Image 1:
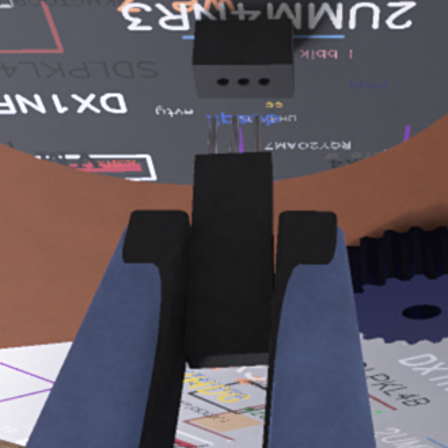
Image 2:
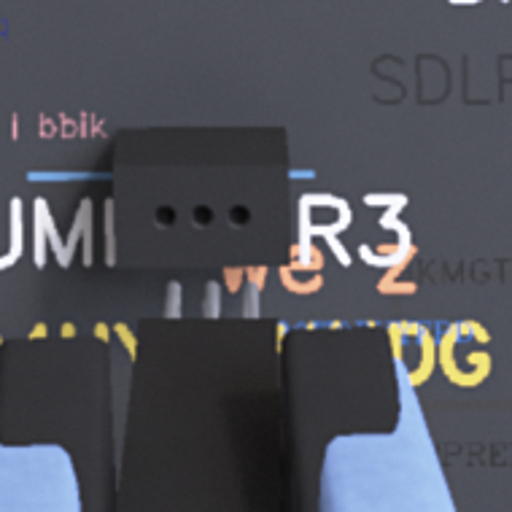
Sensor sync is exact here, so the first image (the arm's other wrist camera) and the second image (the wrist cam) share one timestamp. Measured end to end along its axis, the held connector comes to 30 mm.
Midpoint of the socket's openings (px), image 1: (244, 82)
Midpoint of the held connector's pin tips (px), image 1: (235, 118)
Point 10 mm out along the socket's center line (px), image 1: (241, 150)
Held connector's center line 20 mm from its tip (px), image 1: (232, 267)
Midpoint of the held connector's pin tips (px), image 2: (212, 288)
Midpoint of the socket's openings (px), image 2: (201, 216)
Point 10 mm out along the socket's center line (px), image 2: (200, 283)
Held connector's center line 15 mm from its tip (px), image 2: (205, 431)
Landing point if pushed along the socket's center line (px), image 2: (212, 243)
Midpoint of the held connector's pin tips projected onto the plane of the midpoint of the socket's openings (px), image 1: (237, 73)
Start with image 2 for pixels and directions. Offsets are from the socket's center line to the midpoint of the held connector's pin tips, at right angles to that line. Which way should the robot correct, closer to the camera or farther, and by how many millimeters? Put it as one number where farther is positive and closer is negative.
-1.9 mm
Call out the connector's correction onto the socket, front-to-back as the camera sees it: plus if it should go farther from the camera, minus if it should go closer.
-1.9 mm
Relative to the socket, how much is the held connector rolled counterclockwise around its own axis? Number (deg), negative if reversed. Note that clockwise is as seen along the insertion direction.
1
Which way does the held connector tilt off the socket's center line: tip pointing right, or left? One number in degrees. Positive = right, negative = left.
1
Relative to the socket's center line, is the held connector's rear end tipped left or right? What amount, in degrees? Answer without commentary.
1° left
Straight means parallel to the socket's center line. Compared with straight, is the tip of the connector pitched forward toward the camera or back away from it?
The tip is pitched forward toward the camera.
